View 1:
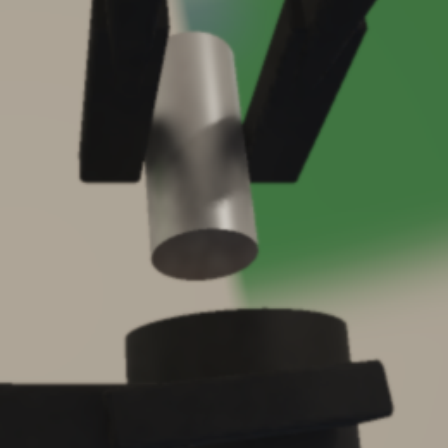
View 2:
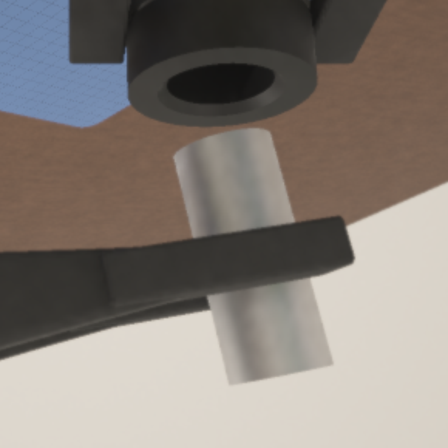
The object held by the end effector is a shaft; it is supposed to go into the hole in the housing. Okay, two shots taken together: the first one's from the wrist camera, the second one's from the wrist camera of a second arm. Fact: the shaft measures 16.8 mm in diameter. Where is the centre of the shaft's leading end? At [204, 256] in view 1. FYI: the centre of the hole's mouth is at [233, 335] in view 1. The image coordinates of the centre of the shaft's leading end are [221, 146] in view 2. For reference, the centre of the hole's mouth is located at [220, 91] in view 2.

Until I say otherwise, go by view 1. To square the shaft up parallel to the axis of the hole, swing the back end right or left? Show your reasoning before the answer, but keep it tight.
Leading end at [204, 256]
30 mm back along its center line: [189, 105]
If it were straight, that would be at [192, 85]
The difference has a component of 4.9 px left
At about 5.98 px/mm, that's 4.9 / 5.98 = 0.8 mm
Its back end leans asin(0.8 / 30) = 2° that way, so its leading end points right
Answer: right
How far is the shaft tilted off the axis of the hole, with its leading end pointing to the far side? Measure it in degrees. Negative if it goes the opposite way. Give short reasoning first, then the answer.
Leading end at [204, 256]
30 mm back along its center line: [189, 105]
If it were straight, that would be at [192, 85]
The difference has a component of 16.4 px to the far side
At about 2.73 px/mm, that's 16.4 / 2.73 = 6.0 mm
Its back end leans asin(6.0 / 30) = 12° that way, so its leading end points to the near side
Answer: -12
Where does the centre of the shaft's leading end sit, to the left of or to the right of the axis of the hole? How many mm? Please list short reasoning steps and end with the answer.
Leading end at [204, 256], hole at [233, 335]
Gap along the axis ≈ 12.5 mm
Pushed straight in, it lands at [209, 332]
Its miss has a component of 23.3 px left
Scale that way ≈ 6.55 px/mm
Offset = 23.3 / 6.55 = 3.6 mm
Answer: left, 3.6 mm
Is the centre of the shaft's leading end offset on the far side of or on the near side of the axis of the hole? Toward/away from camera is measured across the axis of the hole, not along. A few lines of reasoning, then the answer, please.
View 1: leading end at [204, 256], hole at [233, 335]
View 2: leading end at [221, 146], hole at [220, 91]
Let g be the gap along the axis, d the offset away from view 1's camera, and s the offset to the right in view 1
s ≈ -3.6 mm
In view 1 it looks 12.9 mm out along the axis: 0.98 g - 0.22 d = 12.9
In view 2 it looks -0.4 mm across the axis (right is positive): 0.8 d - 0.6 s = -0.4
Solving: g = 12.4 mm, d = -3.2 mm
Answer: near side
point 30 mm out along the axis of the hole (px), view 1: [219, 159]
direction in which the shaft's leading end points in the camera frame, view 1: [-0.01, 0.89, -0.46]
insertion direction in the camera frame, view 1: [0.01, 0.96, -0.27]
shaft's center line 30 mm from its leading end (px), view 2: [266, 318]
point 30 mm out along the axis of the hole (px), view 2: [231, 252]
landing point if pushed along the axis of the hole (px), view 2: [217, 80]
